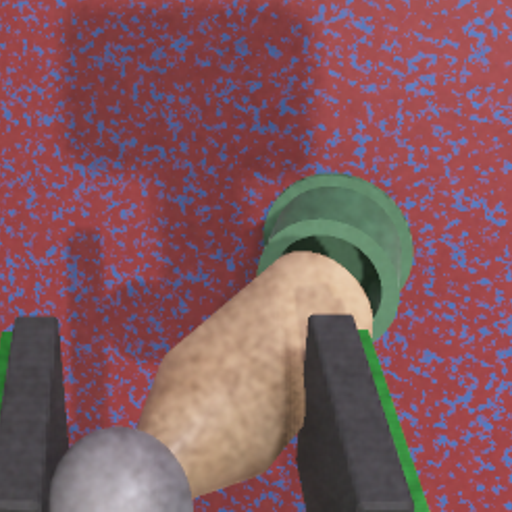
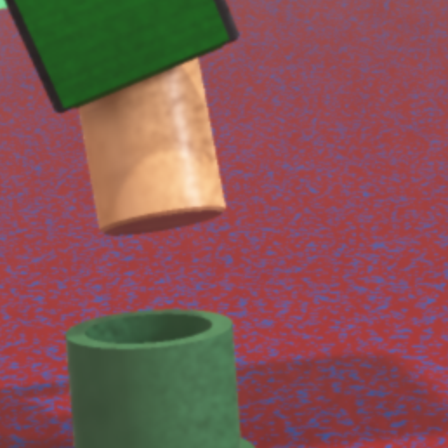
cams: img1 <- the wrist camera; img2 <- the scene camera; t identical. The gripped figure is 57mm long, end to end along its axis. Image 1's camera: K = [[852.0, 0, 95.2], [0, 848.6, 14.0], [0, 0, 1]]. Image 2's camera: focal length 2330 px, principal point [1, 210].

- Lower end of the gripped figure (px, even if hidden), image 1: [317, 305]
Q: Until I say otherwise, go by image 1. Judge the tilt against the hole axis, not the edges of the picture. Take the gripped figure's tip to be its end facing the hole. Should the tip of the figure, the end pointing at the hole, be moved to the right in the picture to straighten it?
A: No
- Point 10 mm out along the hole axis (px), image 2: [143, 257]
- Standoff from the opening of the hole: 14.4 mm
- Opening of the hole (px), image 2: [148, 328]
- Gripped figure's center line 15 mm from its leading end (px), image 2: [144, 116]
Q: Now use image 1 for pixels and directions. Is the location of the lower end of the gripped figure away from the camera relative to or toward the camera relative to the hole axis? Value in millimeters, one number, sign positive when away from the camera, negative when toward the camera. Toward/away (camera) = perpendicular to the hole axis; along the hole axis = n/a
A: -3.0
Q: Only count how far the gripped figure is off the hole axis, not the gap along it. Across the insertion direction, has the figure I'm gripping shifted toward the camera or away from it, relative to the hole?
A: It has shifted toward the camera.
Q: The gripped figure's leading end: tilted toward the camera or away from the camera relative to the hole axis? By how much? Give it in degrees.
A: Toward, 8 degrees
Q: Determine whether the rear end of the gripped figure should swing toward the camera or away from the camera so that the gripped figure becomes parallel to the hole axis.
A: Toward
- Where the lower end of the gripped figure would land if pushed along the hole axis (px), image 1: [326, 268]
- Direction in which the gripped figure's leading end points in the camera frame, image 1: [0.62, -0.17, 0.77]
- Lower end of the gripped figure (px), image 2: [163, 223]
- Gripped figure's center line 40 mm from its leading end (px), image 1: [170, 456]
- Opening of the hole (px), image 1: [326, 285]
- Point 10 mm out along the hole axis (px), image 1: [320, 312]
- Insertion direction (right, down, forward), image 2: [0.08, 0.98, 0.17]
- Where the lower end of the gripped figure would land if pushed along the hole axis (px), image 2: [170, 326]
